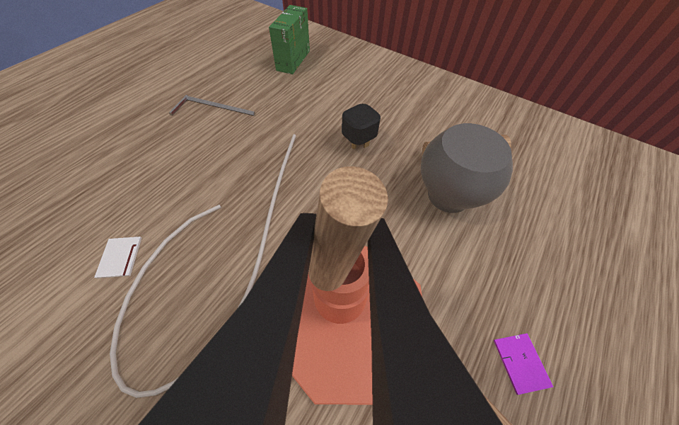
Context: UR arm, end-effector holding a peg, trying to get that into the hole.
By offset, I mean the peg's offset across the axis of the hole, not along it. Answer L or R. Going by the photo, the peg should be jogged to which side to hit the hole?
R
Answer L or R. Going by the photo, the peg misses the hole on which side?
L
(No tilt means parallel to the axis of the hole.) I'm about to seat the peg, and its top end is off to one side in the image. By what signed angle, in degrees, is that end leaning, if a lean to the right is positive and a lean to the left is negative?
6°
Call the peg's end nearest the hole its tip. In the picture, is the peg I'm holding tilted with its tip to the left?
Yes
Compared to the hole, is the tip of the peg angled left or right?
Left.
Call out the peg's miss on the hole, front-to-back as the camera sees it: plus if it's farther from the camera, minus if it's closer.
-6 mm
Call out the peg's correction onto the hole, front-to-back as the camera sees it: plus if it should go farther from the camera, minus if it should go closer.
+6 mm
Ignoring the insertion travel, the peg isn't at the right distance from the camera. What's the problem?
It's too close to the camera.
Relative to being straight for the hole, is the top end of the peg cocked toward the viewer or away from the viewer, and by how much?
Toward the viewer, 5°
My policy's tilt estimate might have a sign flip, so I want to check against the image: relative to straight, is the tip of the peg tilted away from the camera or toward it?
The tip is tilted away from the camera.
